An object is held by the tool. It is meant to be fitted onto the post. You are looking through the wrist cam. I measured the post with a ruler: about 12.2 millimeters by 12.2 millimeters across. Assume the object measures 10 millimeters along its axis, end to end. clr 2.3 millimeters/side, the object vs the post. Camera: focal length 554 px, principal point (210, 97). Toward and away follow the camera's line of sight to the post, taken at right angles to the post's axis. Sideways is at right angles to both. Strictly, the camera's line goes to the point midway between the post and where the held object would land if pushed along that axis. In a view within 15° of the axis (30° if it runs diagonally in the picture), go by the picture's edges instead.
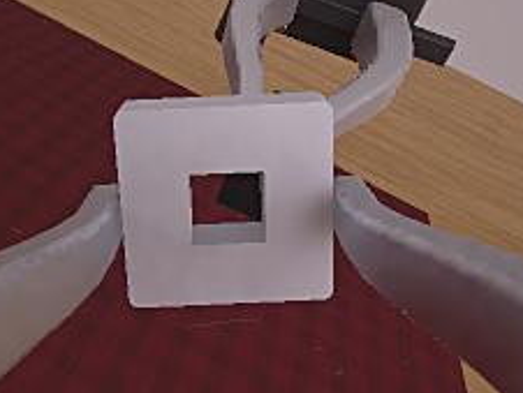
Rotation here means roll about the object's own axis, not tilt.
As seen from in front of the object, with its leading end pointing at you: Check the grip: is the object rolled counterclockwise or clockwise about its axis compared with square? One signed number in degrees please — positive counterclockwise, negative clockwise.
0
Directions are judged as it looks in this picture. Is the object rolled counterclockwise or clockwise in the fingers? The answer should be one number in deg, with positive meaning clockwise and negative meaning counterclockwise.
0
